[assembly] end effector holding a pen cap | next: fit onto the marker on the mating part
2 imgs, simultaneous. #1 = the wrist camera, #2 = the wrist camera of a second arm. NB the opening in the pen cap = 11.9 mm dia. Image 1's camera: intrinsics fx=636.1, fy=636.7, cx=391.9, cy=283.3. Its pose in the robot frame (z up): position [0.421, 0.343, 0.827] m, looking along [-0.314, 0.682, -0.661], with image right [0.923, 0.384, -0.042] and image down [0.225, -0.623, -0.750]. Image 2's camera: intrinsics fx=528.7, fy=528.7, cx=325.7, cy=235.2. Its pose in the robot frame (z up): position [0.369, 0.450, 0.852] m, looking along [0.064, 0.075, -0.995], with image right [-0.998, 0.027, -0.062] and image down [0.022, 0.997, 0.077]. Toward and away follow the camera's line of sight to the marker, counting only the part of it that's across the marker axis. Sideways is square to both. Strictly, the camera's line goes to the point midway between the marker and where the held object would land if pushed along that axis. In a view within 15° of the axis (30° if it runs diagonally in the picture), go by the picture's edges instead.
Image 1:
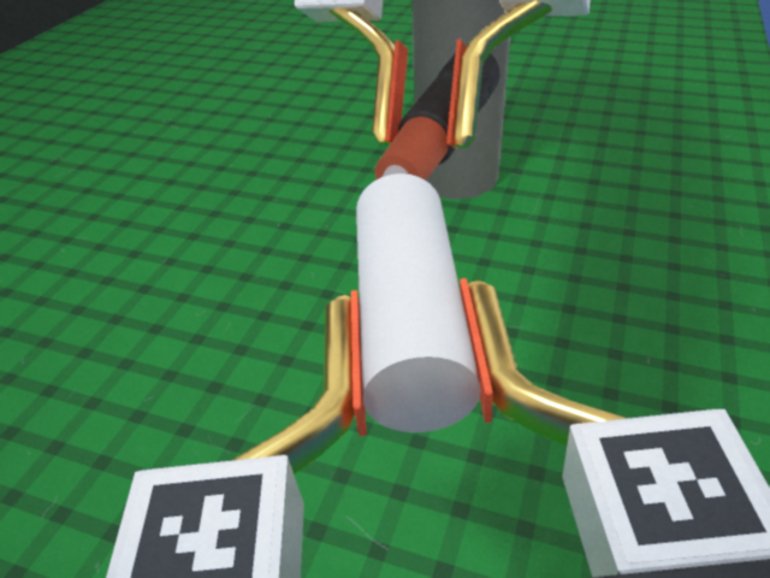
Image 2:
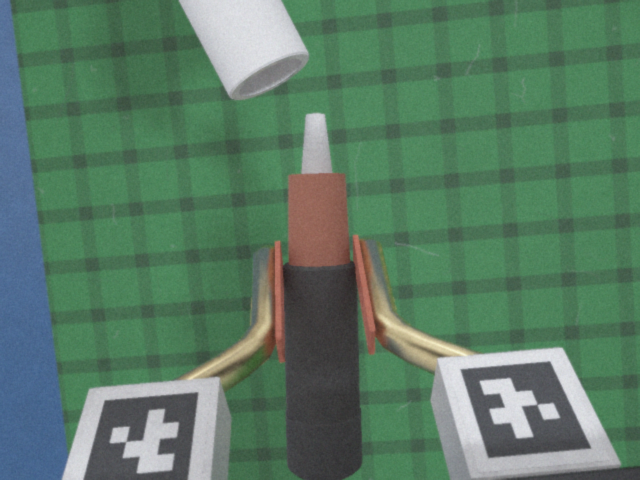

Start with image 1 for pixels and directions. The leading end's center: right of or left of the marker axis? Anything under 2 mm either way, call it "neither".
right
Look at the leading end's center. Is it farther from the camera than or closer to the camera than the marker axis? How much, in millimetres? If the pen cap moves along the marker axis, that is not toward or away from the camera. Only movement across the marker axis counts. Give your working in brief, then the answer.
Image 1: leading end at [398, 209], marker at [376, 205]
Image 2: leading end at [270, 77], marker at [315, 115]
Let g be the gap along the axis, d the offset away from image 1's camera, and s the offset to the right in image 1
s ≈ 3.8 mm
In image 1 it looks -1.7 mm out along the axis: 0.67 g + 0.74 d - 0.02 s = -1.7
In image 2 it looks 6.3 mm out along the axis: 0.99 g - 0.13 d - 0.09 s = 6.3
Solving: g = 5.7 mm, d = -7.4 mm
Final answer: closer, 7.4 mm
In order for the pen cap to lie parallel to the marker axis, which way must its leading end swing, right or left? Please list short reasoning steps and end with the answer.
Leading end at [398, 209]
30 mm back along its center line: [413, 327]
If it were straight, that would be at [322, 321]
The difference has a component of 76.0 px right
At about 6.83 px/mm, that's 76.0 / 6.83 = 11.1 mm
Its rear end leans asin(11.1 / 30) = 22° that way, so its leading end points left
Final answer: right
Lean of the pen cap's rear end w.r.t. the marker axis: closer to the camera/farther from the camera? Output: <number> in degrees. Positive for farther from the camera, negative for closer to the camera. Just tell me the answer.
-15
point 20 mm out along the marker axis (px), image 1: [330, 268]
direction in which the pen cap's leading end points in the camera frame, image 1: [-0.06, -0.65, 0.75]
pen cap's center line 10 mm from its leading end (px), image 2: [242, 24]
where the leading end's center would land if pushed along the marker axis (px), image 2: [271, 112]
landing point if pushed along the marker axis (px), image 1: [410, 192]
